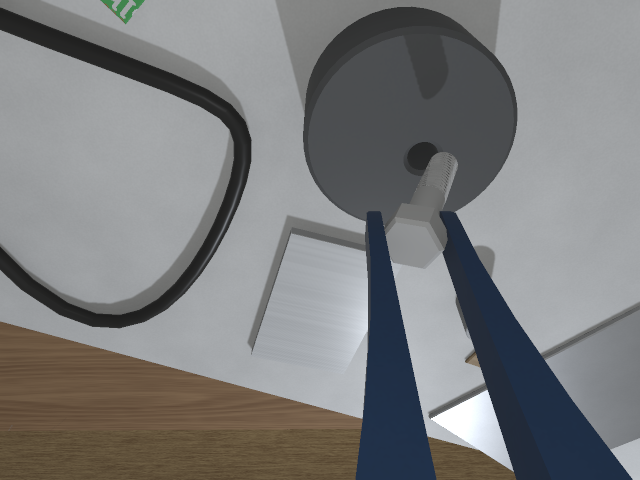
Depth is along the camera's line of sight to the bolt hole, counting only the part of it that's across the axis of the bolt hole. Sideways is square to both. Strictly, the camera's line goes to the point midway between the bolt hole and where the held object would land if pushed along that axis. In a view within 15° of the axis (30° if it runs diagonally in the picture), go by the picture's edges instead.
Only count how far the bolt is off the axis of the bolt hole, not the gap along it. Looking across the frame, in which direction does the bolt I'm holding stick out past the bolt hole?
To the right.
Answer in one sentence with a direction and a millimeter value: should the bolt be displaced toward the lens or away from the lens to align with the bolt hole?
It should be displaced 2 mm away from the lens.
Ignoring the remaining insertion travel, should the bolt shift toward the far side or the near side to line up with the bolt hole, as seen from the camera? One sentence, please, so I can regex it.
It should shift toward the far side.
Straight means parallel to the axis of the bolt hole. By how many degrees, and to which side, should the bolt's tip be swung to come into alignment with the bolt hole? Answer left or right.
20.3 degrees, left
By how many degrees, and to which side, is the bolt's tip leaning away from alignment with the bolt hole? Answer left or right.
20.3 degrees, right
